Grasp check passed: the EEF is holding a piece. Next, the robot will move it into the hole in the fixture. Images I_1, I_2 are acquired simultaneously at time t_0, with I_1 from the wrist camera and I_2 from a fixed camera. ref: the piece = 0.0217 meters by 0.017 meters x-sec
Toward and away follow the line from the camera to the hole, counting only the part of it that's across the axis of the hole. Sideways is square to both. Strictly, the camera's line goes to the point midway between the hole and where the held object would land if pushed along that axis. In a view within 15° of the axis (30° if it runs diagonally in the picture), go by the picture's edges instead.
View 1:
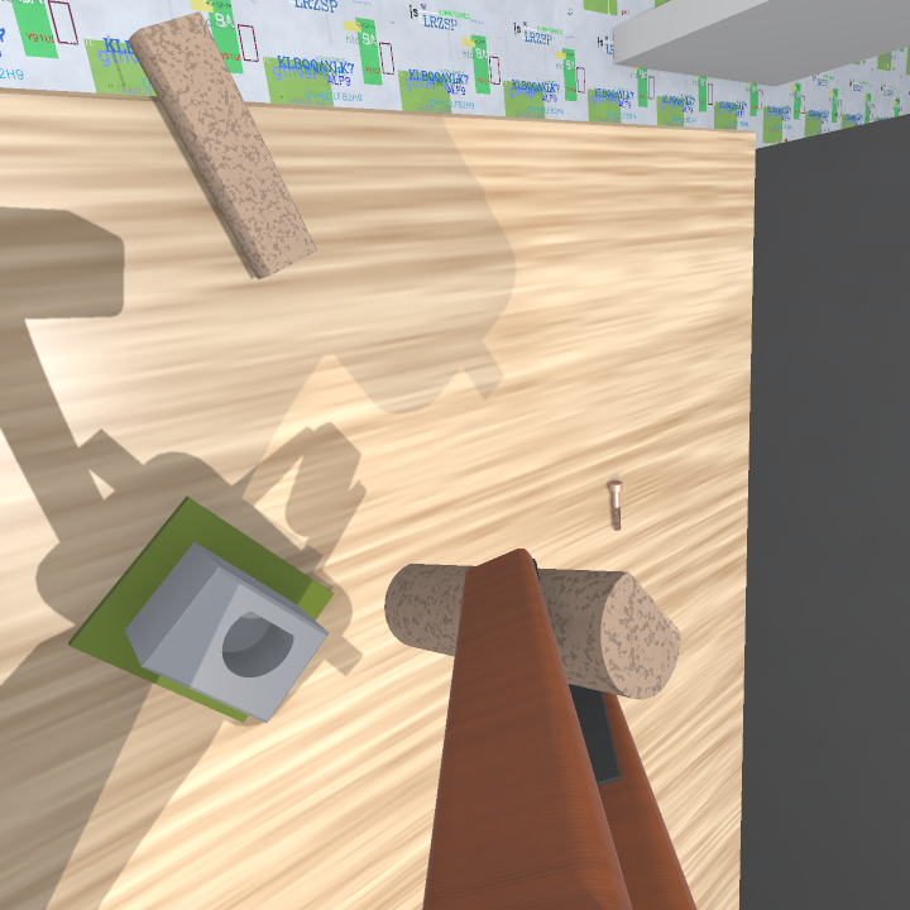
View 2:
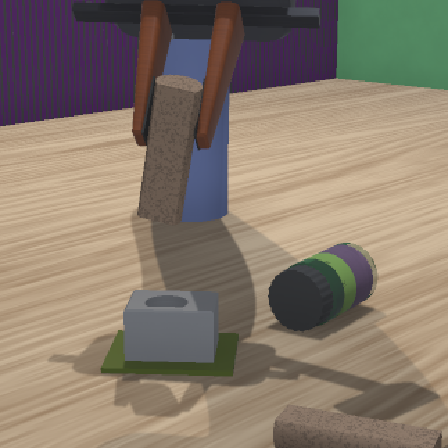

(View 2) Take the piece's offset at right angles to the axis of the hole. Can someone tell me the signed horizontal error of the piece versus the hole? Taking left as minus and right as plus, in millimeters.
-2.9 mm

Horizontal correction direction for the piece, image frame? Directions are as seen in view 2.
right

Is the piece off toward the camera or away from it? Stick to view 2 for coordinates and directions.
toward

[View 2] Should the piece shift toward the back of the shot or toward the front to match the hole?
Toward the back

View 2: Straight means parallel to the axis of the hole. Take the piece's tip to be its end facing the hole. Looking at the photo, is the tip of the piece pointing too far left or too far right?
It's pointing too far left.

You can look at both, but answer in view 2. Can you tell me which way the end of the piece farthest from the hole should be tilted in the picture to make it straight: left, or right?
Left

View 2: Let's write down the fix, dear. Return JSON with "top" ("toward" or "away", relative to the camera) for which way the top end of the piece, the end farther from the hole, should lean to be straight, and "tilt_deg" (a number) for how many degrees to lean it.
{"top": "away", "tilt_deg": 13.9}

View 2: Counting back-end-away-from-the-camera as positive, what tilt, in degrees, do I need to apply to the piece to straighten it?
13.9 degrees

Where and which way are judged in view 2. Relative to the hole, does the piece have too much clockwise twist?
Yes.

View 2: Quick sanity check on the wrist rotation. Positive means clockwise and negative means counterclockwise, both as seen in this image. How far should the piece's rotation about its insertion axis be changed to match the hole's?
-7.1°
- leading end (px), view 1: (420, 603)
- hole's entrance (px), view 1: (259, 642)
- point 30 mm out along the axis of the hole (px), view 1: (297, 685)
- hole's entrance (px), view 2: (166, 302)
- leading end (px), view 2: (159, 215)
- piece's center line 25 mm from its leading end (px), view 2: (166, 170)
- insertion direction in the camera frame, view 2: [-0.01, 0.97, 0.26]
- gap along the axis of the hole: 0.0570 m
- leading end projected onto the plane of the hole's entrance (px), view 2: (161, 326)
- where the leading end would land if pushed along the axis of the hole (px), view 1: (325, 543)
